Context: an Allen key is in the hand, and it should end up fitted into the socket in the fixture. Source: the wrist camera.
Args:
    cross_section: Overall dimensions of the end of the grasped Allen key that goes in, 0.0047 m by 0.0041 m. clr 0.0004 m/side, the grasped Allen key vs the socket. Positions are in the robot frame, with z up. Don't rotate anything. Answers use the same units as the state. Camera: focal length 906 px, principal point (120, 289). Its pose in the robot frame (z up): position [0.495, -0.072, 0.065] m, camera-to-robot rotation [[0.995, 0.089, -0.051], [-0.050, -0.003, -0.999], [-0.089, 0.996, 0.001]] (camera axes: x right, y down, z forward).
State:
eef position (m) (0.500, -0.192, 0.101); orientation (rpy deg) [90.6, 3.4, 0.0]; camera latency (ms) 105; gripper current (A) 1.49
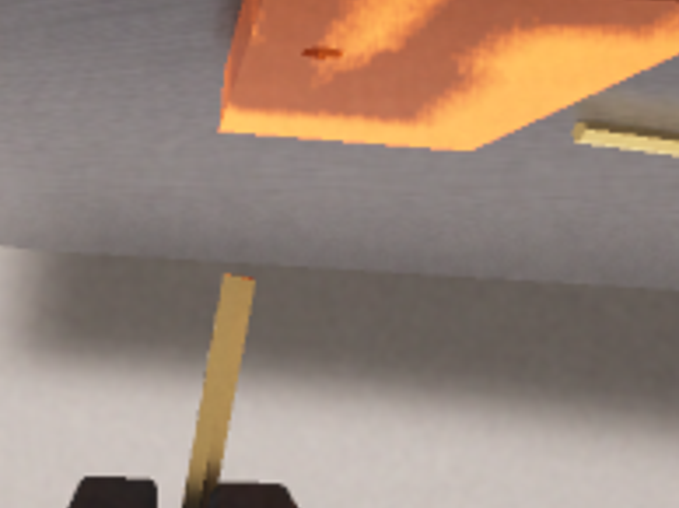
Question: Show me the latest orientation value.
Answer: [90.6, 3.4, 0.0]
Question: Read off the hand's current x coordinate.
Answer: 0.500
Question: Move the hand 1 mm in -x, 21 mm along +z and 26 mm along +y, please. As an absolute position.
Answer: (0.499, -0.166, 0.122)
